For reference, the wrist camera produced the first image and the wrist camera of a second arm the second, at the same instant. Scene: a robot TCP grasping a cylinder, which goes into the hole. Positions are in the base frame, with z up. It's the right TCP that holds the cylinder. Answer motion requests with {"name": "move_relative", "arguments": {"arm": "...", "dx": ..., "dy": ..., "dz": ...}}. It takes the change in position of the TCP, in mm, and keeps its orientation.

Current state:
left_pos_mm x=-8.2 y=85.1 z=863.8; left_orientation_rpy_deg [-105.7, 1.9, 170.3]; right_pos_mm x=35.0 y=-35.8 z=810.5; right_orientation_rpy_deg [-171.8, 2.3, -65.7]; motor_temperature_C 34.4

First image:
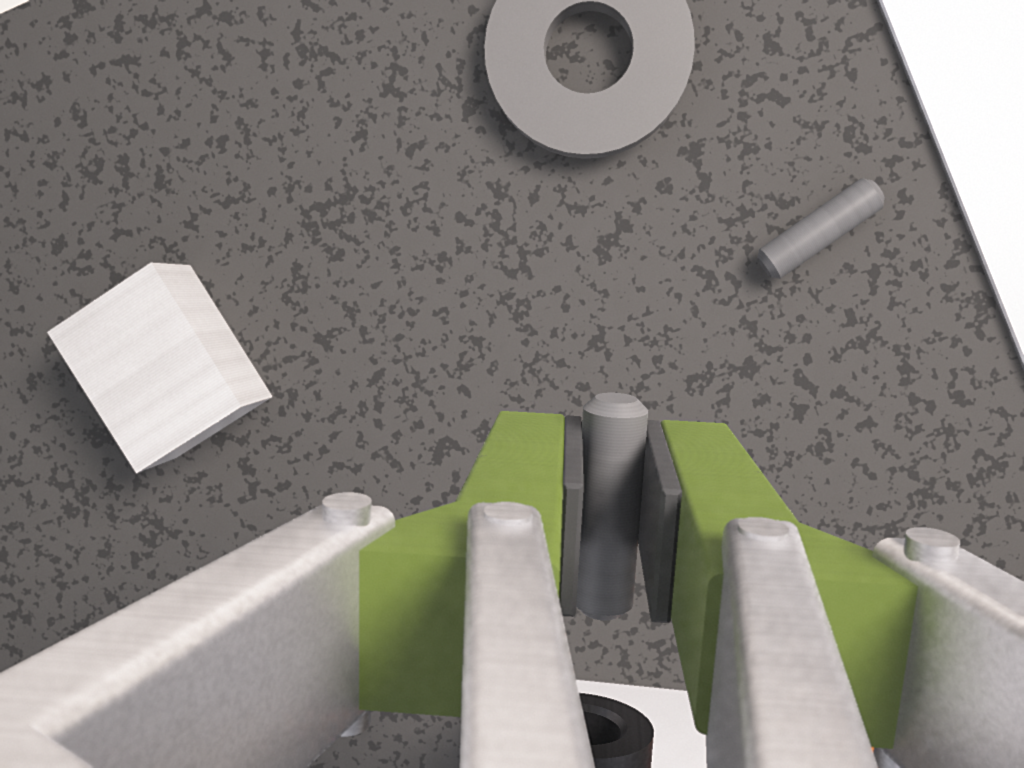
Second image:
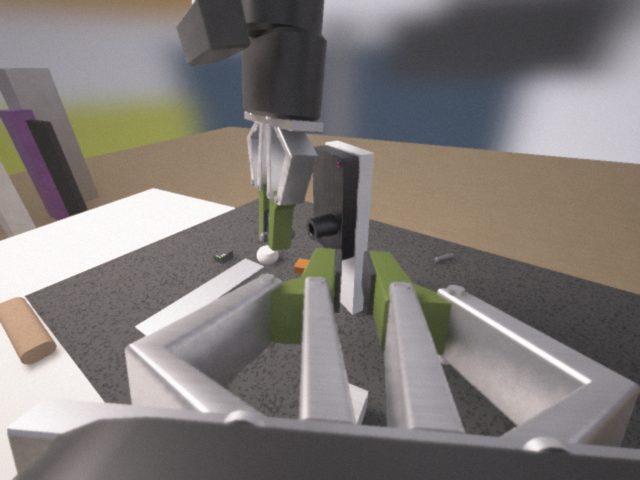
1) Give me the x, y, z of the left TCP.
x=-8.2 y=85.1 z=863.8
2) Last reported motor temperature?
34.4 C
